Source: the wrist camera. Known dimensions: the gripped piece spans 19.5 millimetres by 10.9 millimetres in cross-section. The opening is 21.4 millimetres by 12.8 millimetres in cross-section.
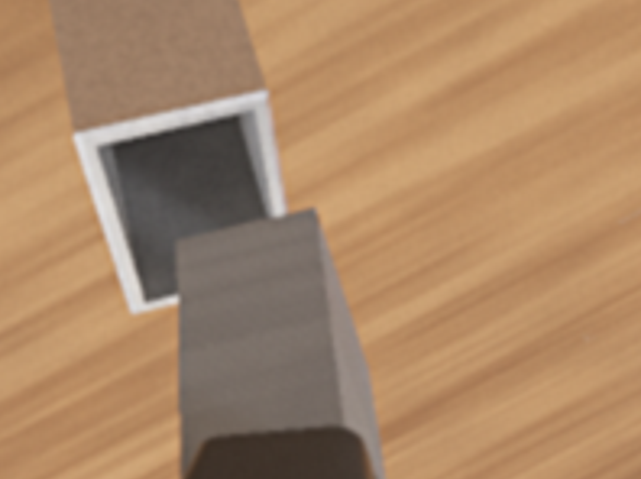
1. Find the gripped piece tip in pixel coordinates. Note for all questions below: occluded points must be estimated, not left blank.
(278, 302)
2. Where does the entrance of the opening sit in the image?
(196, 211)
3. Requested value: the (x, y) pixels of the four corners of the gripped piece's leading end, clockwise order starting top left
(189, 238), (307, 209), (357, 358), (251, 385)
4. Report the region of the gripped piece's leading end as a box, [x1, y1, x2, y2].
[189, 209, 357, 385]
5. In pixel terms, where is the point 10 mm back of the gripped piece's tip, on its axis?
(286, 393)
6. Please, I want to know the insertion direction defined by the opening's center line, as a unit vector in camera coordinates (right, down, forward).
[-0.34, -0.70, 0.62]
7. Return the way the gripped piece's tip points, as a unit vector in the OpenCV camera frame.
[-0.21, -0.62, 0.76]
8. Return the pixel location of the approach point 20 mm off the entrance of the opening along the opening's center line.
(245, 403)
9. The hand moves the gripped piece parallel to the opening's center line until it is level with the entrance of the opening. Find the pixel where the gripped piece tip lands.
(251, 208)
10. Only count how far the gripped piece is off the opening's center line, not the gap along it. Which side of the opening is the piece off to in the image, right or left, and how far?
Right, 4.5 mm
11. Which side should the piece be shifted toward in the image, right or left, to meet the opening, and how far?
Left, 4.5 mm
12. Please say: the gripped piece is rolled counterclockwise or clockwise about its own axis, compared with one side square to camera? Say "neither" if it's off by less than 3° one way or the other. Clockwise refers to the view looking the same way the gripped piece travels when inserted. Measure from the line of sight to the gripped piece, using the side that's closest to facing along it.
Counterclockwise
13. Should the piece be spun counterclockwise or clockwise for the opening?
Clockwise
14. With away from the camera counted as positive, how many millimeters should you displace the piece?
-1.5 mm
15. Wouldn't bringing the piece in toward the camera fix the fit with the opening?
Yes
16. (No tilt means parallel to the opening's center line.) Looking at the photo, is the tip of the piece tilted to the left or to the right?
To the right.
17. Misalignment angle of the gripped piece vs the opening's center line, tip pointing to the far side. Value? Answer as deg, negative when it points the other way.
9
